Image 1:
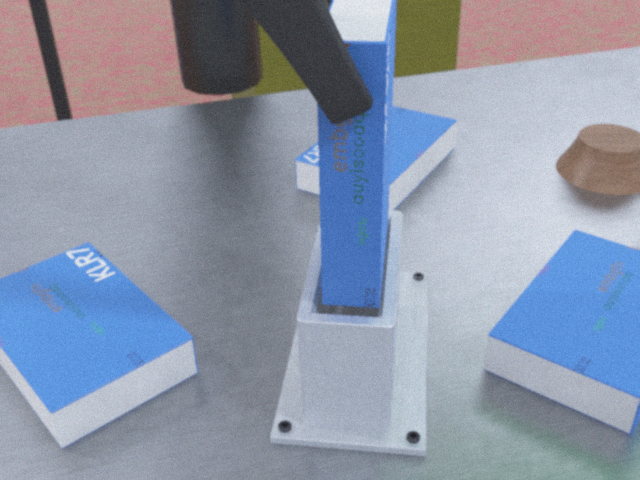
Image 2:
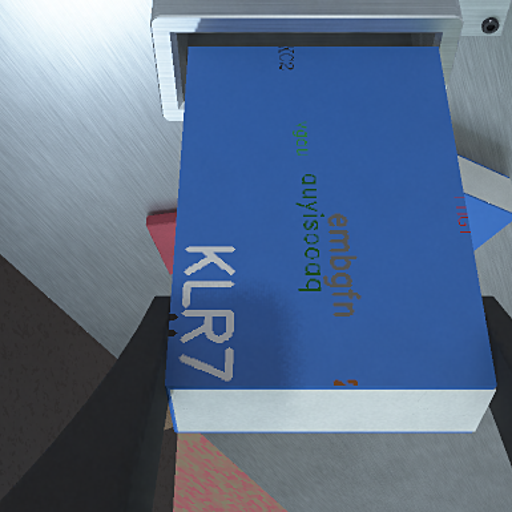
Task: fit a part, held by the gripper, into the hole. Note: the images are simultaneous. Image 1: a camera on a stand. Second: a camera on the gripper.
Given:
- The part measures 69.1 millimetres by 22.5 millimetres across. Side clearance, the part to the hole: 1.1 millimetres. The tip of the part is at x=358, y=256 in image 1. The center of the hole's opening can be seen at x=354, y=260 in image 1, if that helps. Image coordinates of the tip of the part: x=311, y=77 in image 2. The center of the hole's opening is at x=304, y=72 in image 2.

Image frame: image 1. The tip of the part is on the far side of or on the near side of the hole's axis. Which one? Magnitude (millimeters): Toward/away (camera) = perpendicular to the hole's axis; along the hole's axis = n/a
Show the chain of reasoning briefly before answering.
Image 1: tip at x=358, y=256, hole at x=354, y=260
Image 2: tip at x=311, y=77, hole at x=304, y=72
Let g be the gap along the axis, d the offset away from image 1's camera, and s the offset to the right in image 1
s ≈ 1.4 mm
In image 1 it looks 1.5 mm out along the axis: 0.81 g + 0.58 d = 1.5
In image 2 it looks 2.0 mm across the axis (right is positive): 1.0 d + 0.01 s = 2.0
Solving: g = 0.4 mm, d = 2.0 mm
Answer: 2.0 mm to the far side
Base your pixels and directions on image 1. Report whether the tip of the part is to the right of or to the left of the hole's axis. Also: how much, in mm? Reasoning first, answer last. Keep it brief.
Tip at x=358, y=256, hole at x=354, y=260
Gap along the axis ≈ 0.4 mm
Pushed straight in, it lands at x=358, y=257
Its miss has a component of 3.3 px right
Scale that way ≈ 2.32 px/mm
Offset = 3.3 / 2.32 = 1.4 mm
Answer: 1.4 mm right
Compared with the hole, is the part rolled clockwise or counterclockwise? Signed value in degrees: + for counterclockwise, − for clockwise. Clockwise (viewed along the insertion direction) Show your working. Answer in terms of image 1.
Across its tip, its midline runs from x=333, y=255 to x=383, y=258
Matched to the hole, that would run from x=333, y=255 to x=383, y=258
So it's rolled about 0°
Answer: 0
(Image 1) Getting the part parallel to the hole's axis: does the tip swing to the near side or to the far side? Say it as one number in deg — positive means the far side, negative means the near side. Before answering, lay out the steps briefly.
If it were straight, the part would be seen about 55° from end-on
It's seen about 55° from end-on
Its rear end leans 55 - 55 = 0°
Answer: 0
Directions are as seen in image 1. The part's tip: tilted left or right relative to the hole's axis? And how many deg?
0 degrees
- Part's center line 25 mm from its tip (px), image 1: x=358, y=207
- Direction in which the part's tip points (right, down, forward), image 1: [0.02, 0.83, 0.56]
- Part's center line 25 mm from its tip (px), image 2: x=314, y=140
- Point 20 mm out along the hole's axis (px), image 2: x=306, y=122
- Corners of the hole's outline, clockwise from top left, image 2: x=176, y=37, x=436, y=37, x=421, y=105, x=183, y=105
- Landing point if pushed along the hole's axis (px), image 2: x=311, y=76
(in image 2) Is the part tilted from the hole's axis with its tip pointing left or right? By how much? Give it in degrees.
0 degrees
